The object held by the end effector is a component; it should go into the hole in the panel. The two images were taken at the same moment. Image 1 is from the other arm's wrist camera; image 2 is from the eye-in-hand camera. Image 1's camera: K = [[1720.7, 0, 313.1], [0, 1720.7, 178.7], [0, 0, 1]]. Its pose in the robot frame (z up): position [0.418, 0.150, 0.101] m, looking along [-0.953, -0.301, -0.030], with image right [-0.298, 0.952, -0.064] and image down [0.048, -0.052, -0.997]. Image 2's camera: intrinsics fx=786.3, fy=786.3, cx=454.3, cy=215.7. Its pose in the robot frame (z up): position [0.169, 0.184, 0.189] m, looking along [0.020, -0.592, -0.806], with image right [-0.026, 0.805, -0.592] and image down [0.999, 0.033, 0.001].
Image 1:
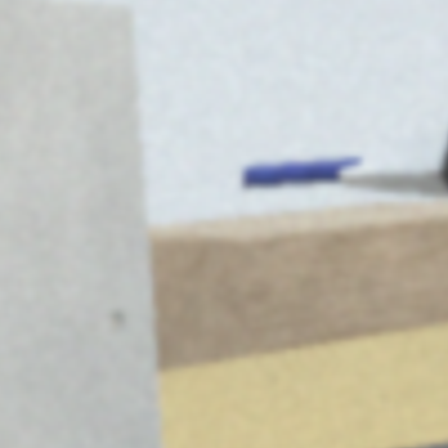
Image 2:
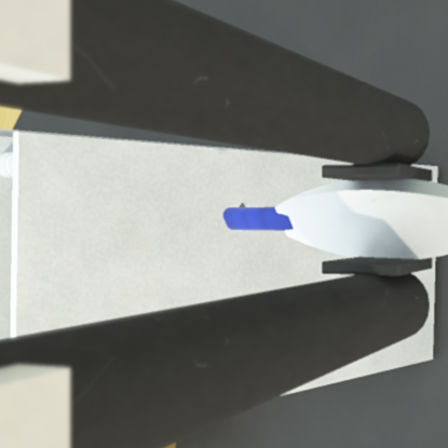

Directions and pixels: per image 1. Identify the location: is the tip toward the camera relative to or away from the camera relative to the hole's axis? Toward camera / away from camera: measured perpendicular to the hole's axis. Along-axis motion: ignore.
toward
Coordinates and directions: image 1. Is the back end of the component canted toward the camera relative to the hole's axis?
no
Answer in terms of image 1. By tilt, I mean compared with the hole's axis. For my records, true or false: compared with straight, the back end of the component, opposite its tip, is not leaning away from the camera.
False
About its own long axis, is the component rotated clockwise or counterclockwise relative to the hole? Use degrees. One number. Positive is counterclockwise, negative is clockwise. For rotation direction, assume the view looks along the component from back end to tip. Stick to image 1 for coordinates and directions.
28
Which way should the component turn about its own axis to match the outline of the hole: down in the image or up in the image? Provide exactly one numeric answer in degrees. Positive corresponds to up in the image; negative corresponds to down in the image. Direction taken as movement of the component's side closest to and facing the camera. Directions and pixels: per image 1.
28
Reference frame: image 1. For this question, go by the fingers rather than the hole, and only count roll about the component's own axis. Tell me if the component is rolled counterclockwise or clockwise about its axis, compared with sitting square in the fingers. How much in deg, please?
28 deg counterclockwise
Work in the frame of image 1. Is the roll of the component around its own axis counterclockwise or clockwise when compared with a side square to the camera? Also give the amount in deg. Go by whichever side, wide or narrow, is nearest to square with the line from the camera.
Hard to tell from this view: somewhere between 10 deg clockwise and 61 deg counterclockwise. A closer look or another angle would help.
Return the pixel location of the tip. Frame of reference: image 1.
(245, 177)
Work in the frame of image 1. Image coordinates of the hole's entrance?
(118, 322)
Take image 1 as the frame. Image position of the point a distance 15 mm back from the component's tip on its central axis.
(341, 170)
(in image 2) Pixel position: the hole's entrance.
(244, 213)
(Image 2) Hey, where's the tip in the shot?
(230, 218)
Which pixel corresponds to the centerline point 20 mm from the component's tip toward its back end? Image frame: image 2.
(302, 218)
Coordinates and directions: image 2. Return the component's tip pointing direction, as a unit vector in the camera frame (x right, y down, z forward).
[-0.80, 0.00, 0.60]
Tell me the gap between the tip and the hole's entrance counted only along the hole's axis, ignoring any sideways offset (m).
0.0226
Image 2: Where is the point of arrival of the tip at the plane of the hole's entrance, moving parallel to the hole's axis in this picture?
(160, 214)
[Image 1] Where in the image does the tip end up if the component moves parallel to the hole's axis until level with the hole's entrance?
(108, 185)
